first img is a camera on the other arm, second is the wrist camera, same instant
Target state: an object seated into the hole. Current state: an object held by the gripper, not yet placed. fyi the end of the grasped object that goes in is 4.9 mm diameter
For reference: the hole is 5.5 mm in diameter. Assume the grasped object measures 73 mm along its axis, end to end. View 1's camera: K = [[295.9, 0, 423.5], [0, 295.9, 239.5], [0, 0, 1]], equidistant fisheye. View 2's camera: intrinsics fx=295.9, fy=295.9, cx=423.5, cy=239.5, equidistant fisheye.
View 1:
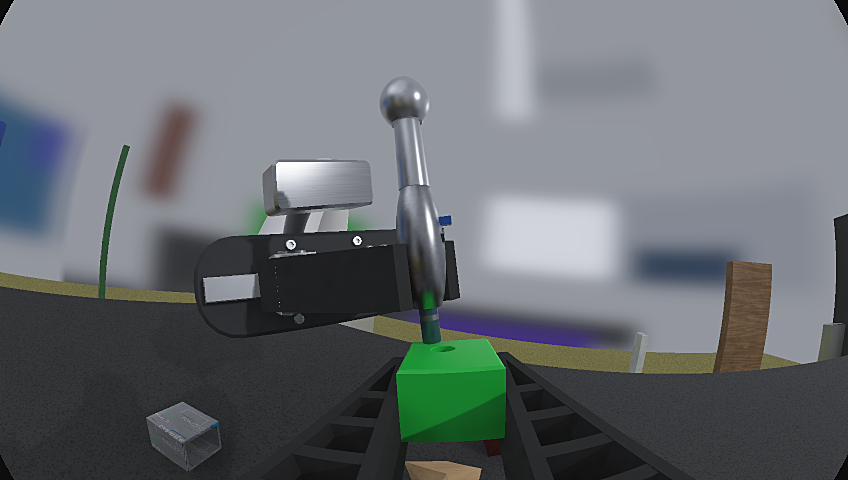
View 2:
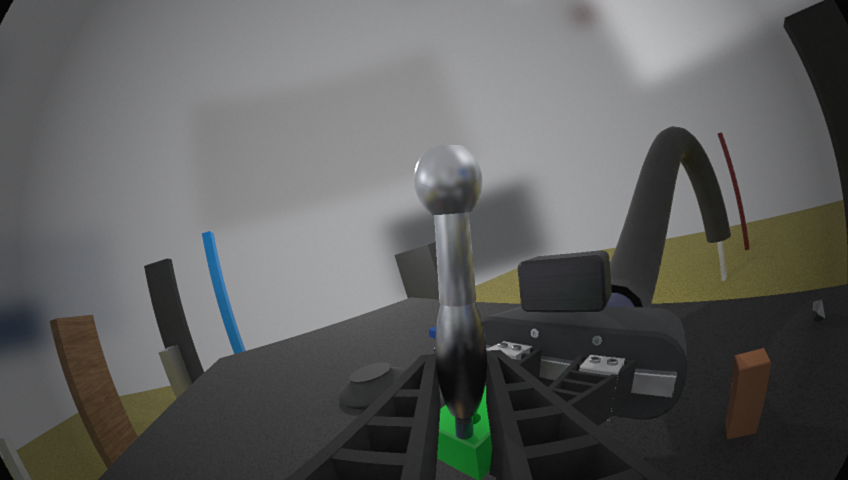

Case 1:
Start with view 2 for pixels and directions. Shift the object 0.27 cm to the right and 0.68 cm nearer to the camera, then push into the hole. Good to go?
No. That move goes the wrong way. Tilt the object's back end 5° to the left, pivoting on its tip. Move the object 0.27 cm to the right and 0.68 cm further from the camera. Then push it straight in.
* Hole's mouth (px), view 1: (442, 348)
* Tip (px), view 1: (432, 341)
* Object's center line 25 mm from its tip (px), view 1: (420, 246)
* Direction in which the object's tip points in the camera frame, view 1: [0.12, 0.99, -0.07]
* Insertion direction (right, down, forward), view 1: [0.05, 0.99, -0.12]
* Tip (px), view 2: (464, 434)
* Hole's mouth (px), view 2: (471, 418)
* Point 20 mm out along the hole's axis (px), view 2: (463, 363)
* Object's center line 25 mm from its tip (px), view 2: (461, 359)
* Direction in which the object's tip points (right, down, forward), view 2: [0.09, 0.99, 0.11]
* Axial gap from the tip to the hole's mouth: 0.03 cm
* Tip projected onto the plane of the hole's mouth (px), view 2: (464, 434)
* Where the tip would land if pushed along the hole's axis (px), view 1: (432, 342)
